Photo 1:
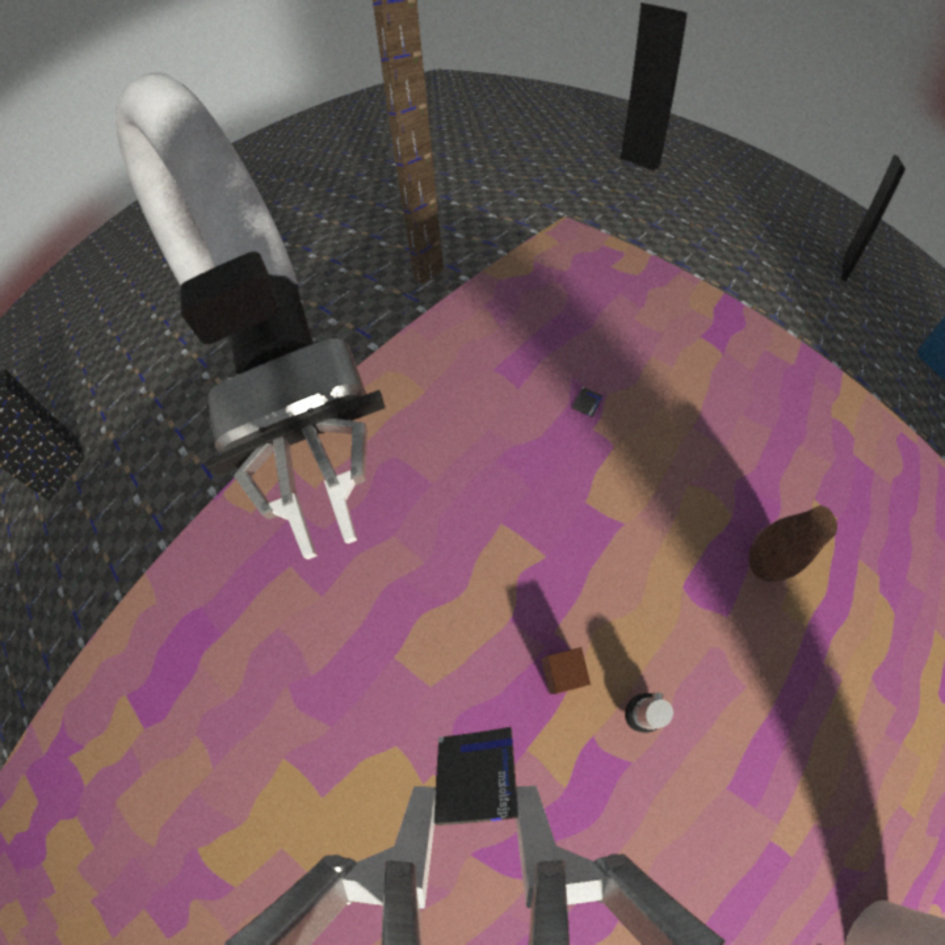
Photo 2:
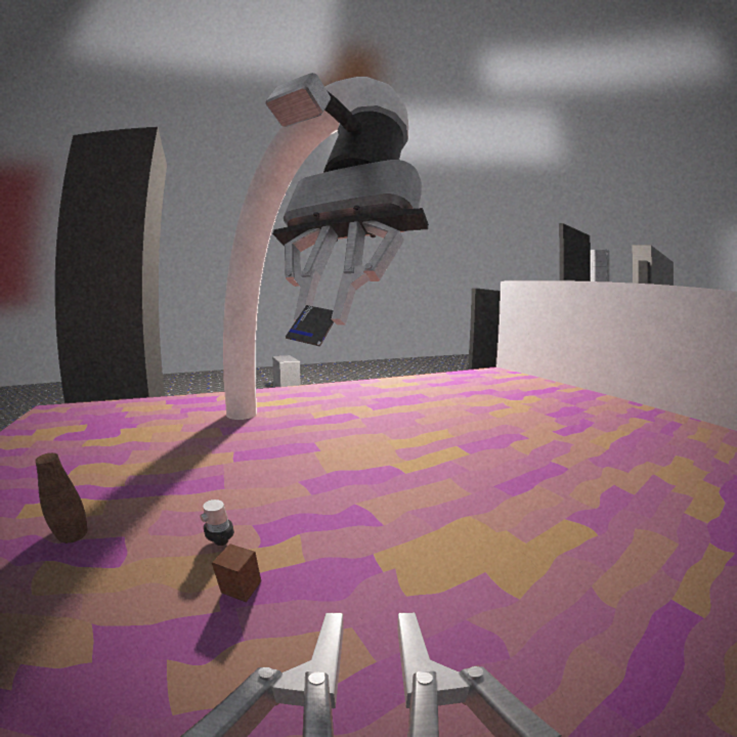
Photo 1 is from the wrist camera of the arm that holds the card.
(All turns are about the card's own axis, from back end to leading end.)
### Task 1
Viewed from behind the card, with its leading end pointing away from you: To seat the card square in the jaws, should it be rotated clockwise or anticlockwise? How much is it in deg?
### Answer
Clockwise, 15°

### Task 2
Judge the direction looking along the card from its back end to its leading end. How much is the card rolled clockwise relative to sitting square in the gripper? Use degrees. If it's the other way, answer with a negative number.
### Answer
-15

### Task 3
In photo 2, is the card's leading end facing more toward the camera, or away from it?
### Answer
Toward
